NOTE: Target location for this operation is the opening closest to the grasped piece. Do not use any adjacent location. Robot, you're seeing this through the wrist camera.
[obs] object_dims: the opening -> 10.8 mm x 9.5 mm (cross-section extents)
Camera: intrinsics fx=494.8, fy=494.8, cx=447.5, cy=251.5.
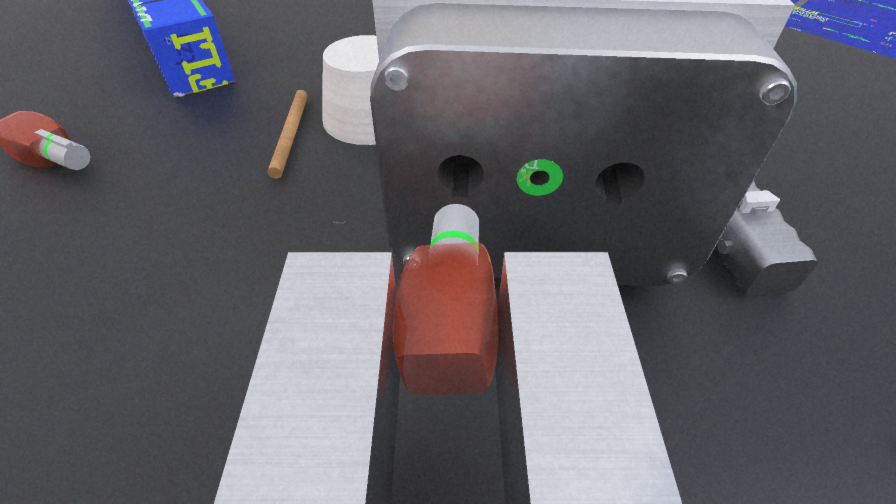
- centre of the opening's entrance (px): (460, 174)
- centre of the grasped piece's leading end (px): (456, 221)
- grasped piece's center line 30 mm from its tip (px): (444, 356)
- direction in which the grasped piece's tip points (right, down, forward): [0.07, -0.67, 0.74]
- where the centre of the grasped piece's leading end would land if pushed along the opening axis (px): (460, 174)
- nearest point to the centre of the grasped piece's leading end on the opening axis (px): (456, 221)

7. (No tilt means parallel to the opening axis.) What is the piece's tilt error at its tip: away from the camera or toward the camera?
The tip is off by 5° away from the camera.

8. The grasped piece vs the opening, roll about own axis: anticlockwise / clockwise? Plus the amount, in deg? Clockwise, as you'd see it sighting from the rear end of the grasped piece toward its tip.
anticlockwise, 9°

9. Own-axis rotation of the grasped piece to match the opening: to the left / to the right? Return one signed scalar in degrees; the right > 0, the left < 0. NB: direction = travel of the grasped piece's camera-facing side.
9
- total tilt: 5°
